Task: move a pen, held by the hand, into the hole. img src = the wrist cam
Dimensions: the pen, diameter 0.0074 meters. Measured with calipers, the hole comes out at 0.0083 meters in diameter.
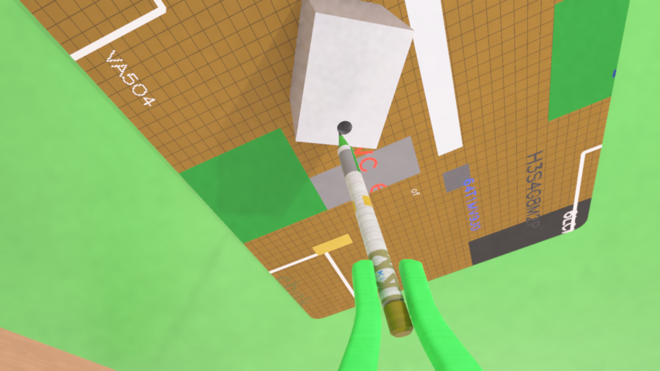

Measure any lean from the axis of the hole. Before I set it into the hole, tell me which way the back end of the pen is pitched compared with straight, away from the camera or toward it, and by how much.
Away from the camera by 9.0°
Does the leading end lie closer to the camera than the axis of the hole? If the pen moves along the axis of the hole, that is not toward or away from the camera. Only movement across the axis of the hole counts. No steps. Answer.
Yes
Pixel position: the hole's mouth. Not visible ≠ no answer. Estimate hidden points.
(344, 127)
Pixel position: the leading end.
(339, 132)
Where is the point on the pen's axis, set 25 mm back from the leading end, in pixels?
(350, 166)
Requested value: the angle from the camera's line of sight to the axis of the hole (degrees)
30.7
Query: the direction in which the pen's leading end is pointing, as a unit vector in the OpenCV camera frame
[-0.17, -0.74, 0.65]
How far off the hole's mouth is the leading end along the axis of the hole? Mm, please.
10.8 mm
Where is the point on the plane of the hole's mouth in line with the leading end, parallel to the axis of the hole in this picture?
(335, 122)
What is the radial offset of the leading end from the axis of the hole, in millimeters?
6.0
